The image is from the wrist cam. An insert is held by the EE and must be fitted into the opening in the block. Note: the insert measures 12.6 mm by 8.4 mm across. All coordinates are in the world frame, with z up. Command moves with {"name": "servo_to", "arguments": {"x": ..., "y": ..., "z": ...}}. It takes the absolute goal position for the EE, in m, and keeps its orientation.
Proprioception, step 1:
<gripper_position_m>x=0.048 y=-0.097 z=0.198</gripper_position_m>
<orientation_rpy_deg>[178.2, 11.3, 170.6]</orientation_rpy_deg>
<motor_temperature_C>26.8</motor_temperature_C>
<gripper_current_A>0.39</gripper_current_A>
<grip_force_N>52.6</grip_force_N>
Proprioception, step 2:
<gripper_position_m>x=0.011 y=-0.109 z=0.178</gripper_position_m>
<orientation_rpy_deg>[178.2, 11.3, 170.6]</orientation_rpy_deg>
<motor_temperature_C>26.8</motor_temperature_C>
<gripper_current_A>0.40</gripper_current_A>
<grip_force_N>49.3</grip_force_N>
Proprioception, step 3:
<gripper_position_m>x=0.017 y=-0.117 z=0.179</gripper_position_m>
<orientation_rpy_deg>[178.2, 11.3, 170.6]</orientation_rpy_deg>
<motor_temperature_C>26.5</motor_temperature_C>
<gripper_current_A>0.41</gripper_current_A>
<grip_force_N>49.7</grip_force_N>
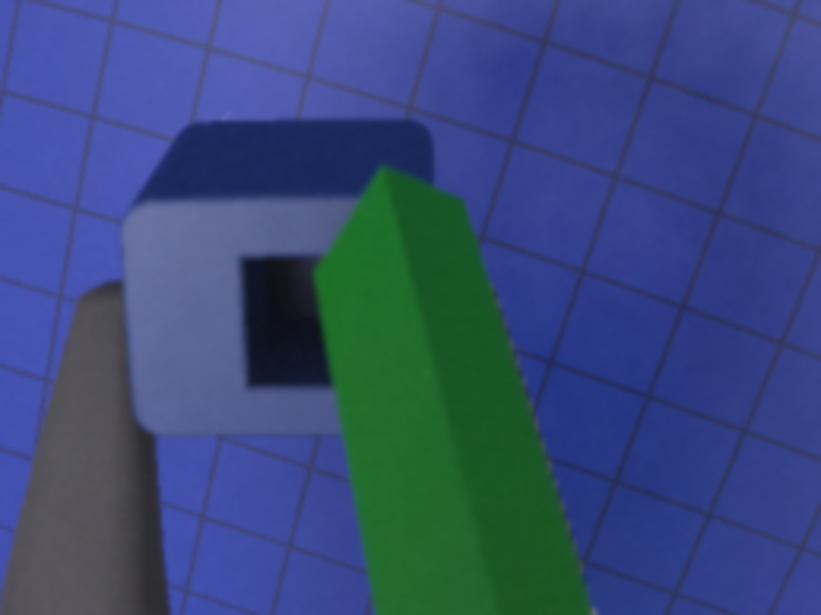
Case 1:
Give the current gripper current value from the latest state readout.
0.41 A
